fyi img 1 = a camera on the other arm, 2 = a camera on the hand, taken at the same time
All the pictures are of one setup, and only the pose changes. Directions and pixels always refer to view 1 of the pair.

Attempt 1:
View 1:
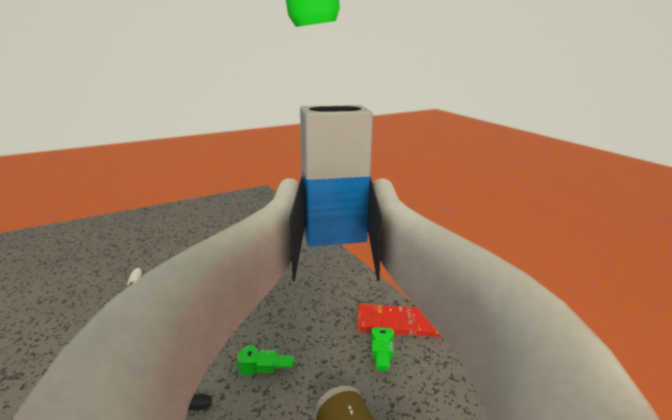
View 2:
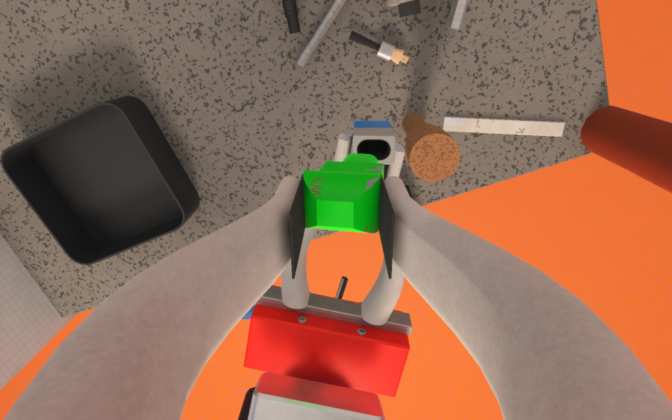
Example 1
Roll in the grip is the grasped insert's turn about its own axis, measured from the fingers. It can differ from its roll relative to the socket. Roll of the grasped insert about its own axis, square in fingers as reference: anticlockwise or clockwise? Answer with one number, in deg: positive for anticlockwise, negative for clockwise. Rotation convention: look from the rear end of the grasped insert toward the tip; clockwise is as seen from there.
0
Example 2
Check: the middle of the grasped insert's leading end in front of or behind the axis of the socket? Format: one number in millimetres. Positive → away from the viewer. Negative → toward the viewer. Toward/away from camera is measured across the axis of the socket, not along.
-0.8
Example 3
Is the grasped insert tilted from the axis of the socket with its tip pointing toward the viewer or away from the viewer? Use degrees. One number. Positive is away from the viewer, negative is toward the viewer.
3
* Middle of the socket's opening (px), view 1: (335, 108)
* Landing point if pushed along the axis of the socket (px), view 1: (316, 109)

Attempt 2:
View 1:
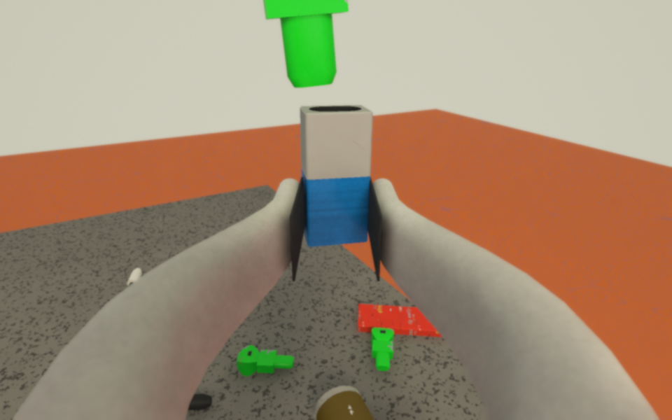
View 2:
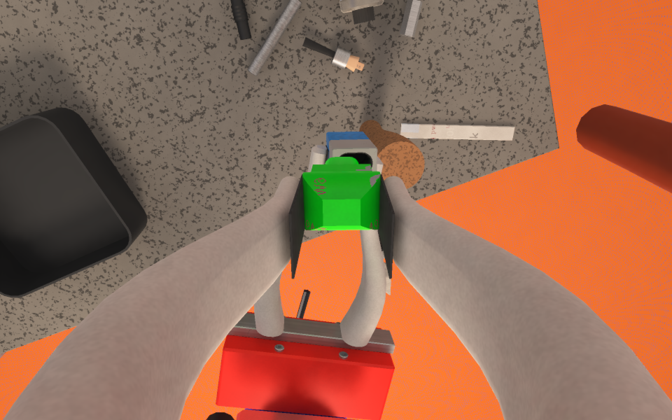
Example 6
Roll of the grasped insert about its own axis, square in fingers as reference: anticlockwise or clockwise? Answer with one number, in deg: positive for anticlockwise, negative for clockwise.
1
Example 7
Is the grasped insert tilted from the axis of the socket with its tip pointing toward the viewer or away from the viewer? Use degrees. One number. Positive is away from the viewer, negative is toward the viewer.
1
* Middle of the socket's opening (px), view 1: (335, 108)
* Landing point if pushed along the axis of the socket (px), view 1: (313, 108)

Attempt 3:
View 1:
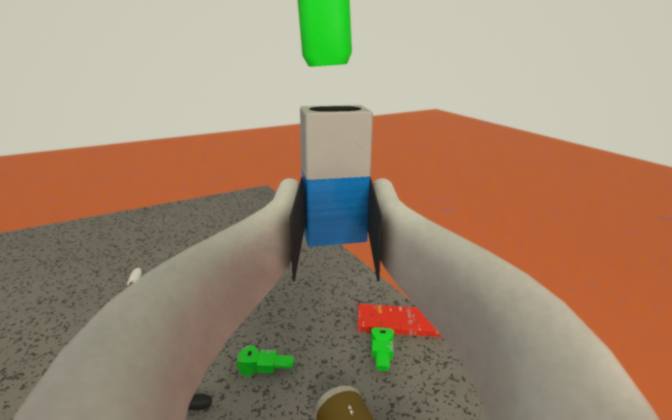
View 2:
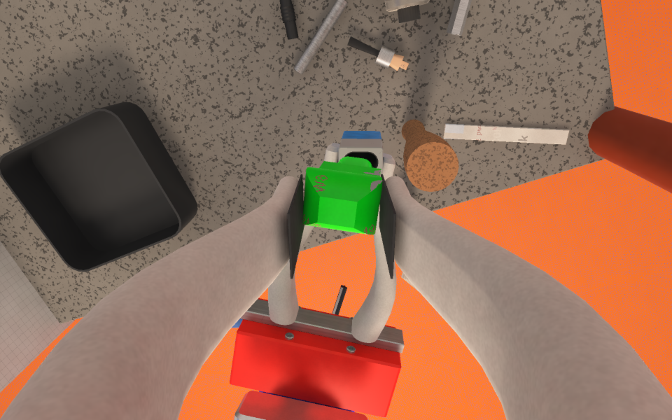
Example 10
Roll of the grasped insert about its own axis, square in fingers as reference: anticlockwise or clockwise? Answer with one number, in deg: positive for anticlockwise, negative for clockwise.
-6
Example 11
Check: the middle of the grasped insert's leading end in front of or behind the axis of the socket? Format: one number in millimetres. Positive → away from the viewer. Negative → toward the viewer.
1.1
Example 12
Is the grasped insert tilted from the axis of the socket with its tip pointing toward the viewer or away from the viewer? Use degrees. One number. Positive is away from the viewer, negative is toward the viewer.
1
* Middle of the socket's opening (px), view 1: (335, 108)
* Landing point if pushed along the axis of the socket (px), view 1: (327, 108)

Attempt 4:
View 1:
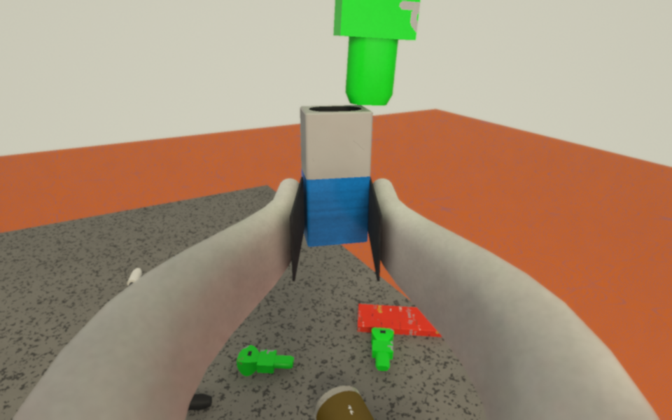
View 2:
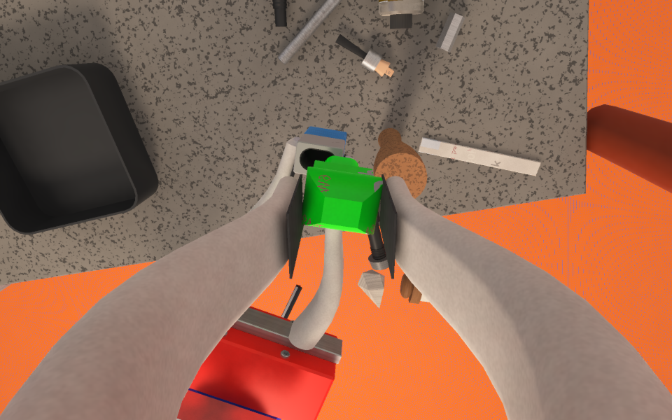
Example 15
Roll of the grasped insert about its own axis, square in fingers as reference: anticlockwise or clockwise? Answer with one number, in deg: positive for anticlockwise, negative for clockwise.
-9
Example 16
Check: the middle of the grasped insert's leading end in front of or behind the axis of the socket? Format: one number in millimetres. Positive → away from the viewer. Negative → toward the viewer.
2.4
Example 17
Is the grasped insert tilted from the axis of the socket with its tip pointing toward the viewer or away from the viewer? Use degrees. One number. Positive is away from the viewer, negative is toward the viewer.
0
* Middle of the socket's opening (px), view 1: (335, 108)
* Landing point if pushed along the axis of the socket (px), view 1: (367, 107)

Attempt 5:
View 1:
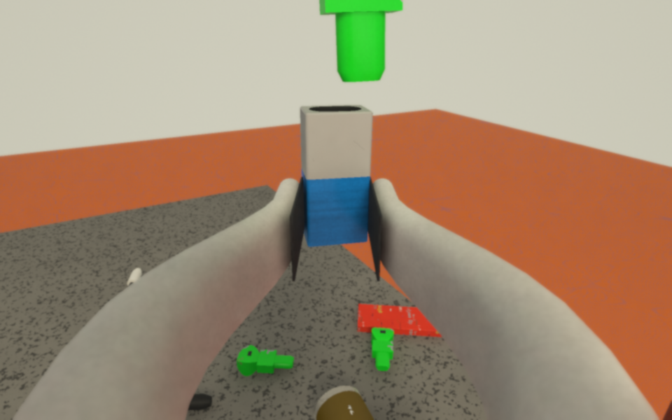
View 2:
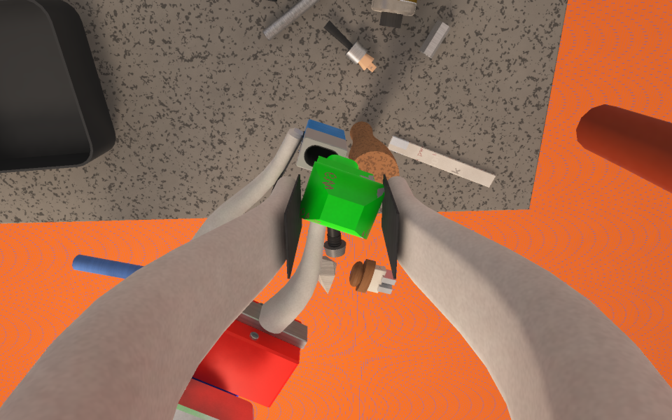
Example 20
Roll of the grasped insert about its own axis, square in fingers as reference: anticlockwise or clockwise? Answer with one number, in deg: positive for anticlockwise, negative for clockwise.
-19
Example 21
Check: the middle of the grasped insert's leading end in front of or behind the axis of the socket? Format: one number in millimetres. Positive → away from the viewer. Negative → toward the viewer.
3.5
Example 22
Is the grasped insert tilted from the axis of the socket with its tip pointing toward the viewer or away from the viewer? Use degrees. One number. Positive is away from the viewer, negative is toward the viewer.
-1
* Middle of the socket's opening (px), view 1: (335, 108)
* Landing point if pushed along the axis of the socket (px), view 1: (360, 107)
